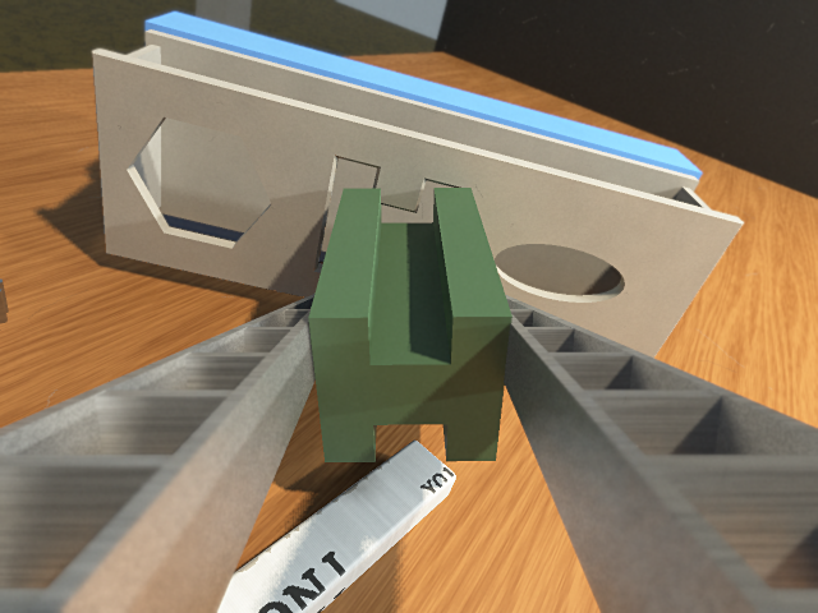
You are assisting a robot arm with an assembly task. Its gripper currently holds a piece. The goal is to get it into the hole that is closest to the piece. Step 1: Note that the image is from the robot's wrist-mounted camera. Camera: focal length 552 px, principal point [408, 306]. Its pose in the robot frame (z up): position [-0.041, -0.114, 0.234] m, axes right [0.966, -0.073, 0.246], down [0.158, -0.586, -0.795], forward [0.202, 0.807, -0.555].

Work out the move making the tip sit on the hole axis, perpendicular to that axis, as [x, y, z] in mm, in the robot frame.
[-7.5, 0.8, 2.0]
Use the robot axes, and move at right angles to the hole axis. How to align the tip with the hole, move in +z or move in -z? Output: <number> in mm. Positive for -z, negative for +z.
-2
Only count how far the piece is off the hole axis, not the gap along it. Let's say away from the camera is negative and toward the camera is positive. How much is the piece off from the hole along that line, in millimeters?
-3 mm
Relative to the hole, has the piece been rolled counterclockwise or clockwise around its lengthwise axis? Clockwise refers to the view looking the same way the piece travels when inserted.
Counterclockwise
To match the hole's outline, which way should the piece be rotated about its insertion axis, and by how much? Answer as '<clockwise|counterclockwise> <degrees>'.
clockwise 14
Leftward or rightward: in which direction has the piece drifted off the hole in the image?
Rightward
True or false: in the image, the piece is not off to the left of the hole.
True
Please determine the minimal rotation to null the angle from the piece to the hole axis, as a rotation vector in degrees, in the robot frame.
[4, 0, -1]
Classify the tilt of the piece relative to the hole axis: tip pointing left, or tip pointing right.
Left
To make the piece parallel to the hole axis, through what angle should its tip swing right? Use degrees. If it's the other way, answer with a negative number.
2
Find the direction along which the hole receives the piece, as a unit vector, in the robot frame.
[0.11, 0.99, 0.00]
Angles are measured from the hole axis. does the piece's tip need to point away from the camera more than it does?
no
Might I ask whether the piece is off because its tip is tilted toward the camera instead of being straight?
No
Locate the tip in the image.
[407, 246]
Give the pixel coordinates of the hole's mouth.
[387, 232]
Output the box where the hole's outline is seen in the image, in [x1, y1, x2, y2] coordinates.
[317, 162, 463, 293]
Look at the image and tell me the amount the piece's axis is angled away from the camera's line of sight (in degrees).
25°
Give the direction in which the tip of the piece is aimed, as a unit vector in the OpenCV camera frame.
[-0.01, -0.52, 0.86]
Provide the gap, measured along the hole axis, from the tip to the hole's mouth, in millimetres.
2 mm
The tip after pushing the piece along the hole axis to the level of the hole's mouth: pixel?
[407, 243]
